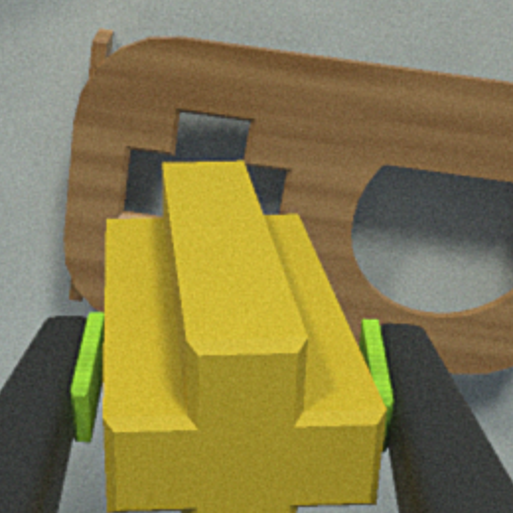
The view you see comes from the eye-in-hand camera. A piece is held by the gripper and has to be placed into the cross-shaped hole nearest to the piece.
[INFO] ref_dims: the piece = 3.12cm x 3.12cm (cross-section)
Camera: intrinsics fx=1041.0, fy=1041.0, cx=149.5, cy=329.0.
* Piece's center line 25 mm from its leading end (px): (214, 316)
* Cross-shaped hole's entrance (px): (203, 194)
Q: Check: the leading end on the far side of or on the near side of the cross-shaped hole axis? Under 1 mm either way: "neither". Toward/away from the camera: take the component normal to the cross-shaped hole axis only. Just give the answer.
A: Near side
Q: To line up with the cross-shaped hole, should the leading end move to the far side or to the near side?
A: Far side
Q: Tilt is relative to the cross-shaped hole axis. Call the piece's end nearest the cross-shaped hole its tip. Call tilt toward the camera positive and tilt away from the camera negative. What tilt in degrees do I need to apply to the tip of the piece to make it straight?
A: +2.1°
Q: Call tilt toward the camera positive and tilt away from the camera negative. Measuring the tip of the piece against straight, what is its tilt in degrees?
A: -2.1°
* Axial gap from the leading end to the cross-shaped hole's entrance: 44.4 mm
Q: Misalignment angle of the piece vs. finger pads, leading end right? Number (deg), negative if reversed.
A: -6.4
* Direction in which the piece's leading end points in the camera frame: [-0.03, -0.45, 0.89]
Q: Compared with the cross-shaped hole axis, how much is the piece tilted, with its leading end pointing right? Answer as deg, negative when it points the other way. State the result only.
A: -6.3
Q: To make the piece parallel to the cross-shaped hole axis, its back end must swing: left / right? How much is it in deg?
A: 6.3 deg left
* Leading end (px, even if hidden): (201, 250)
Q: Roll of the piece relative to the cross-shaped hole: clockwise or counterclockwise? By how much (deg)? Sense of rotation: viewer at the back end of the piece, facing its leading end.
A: 7.6 deg counterclockwise
